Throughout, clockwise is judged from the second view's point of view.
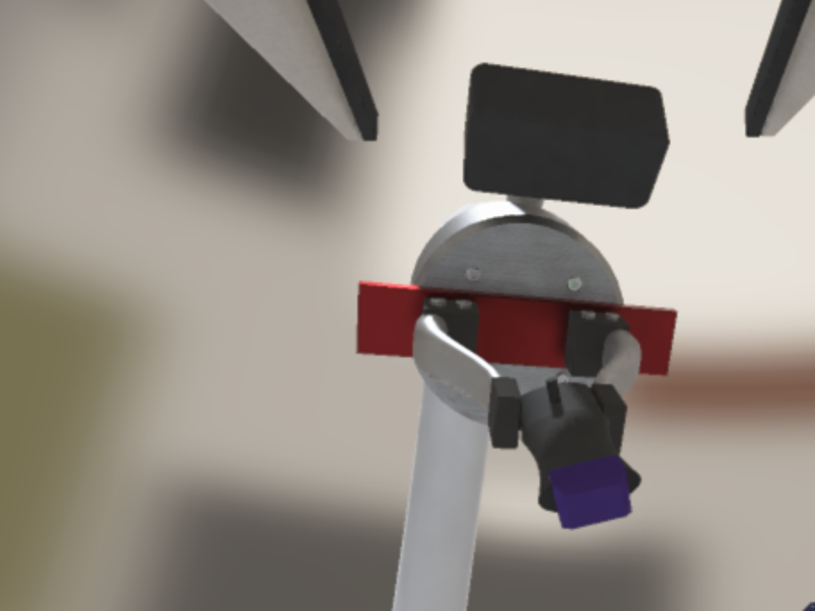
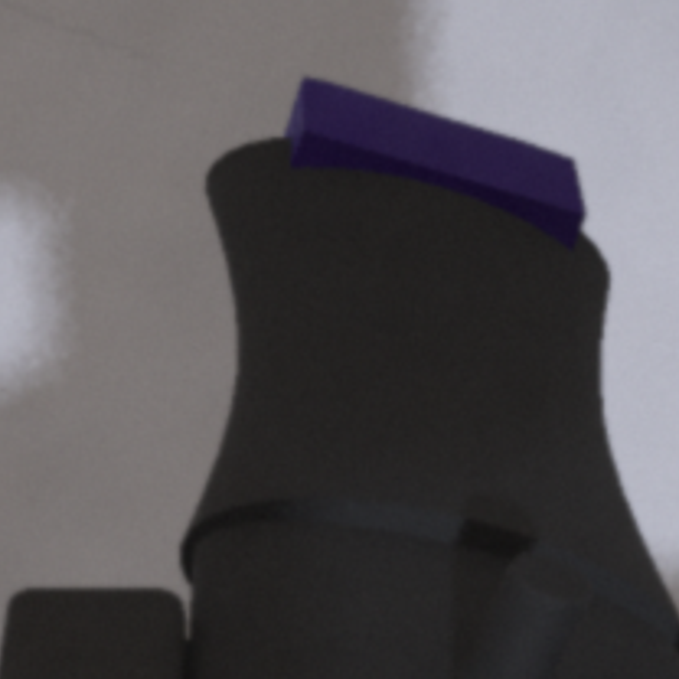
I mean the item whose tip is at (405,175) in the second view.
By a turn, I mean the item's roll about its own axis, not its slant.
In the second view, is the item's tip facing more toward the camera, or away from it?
away
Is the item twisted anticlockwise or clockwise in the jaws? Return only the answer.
clockwise
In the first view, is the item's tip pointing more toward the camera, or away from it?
toward
